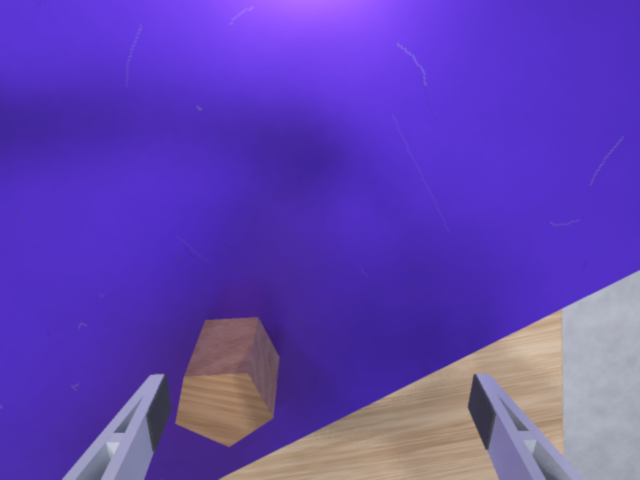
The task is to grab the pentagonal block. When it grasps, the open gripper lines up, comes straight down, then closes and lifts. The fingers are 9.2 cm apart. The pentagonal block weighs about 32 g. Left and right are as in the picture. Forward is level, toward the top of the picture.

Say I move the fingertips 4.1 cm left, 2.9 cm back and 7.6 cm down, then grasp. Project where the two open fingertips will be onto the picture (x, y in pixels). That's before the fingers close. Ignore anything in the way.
(137, 328) and (328, 328)

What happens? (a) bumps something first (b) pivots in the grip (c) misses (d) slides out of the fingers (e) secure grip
e

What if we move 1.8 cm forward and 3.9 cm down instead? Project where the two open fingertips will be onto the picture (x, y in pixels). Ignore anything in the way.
(193, 279) and (442, 279)

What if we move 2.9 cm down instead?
(192, 335) and (444, 335)

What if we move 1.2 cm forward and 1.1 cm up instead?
(151, 385) and (489, 384)

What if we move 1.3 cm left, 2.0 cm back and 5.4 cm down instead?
(181, 340) and (394, 340)

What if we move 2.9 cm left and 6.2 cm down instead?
(143, 290) and (358, 290)
